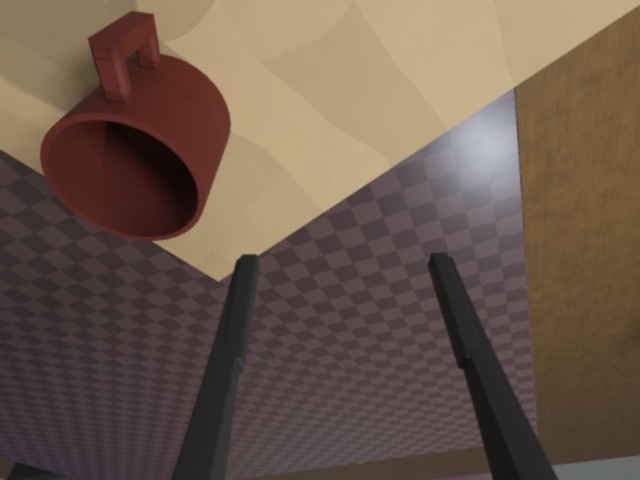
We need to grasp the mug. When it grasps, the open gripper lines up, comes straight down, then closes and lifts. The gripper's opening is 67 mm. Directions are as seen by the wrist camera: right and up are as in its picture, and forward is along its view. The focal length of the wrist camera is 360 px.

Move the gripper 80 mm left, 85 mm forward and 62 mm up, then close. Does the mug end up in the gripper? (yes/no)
yes
